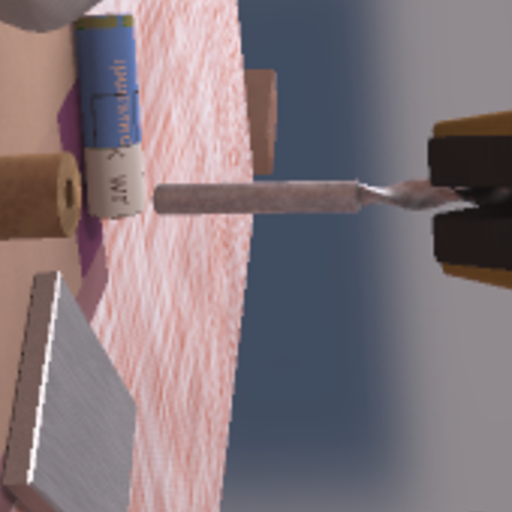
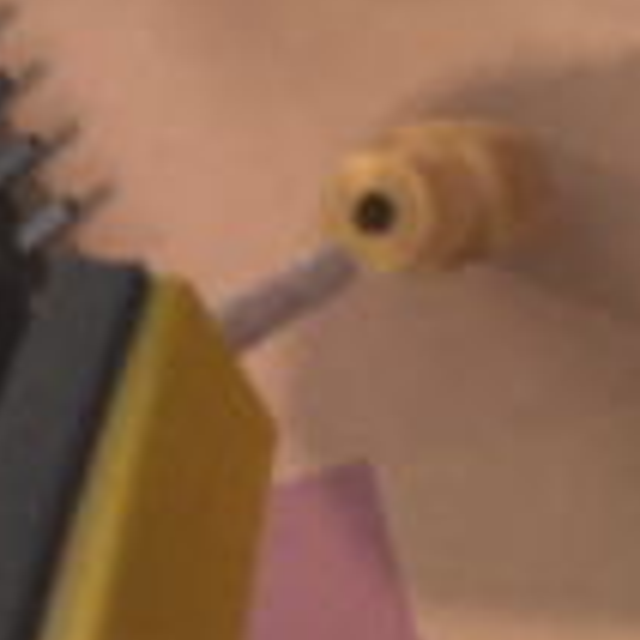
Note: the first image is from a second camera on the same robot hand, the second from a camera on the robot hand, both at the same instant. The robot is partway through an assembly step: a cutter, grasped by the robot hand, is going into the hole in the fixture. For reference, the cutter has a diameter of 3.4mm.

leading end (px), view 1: (156, 199)
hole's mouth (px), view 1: (69, 194)
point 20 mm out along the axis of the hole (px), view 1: (242, 185)
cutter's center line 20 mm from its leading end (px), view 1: (334, 196)
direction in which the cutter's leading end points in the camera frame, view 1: [-0.99, 0.04, 0.13]
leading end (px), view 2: (335, 267)
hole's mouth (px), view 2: (373, 213)
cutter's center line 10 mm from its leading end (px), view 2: (284, 297)
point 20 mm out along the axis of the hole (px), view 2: (272, 237)
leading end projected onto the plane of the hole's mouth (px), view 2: (384, 252)
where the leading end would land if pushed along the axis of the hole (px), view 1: (62, 204)
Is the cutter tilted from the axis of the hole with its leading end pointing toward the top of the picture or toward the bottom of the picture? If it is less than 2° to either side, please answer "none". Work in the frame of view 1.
none
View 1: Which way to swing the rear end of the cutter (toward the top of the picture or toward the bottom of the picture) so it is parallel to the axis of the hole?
up
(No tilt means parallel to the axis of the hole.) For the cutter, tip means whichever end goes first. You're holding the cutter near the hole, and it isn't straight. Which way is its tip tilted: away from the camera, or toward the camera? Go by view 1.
away
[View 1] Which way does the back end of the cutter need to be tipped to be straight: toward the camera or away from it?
The back end needs to be tipped away from the camera.
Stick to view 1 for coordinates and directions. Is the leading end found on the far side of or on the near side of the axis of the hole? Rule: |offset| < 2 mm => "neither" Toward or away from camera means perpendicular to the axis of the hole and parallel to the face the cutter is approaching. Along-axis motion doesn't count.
near side
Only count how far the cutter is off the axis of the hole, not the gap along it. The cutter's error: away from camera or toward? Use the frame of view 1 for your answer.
Toward the camera.
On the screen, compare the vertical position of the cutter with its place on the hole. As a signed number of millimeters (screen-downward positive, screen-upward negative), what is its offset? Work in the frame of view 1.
+1 mm
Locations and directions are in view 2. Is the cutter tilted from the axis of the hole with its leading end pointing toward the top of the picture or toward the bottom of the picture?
up
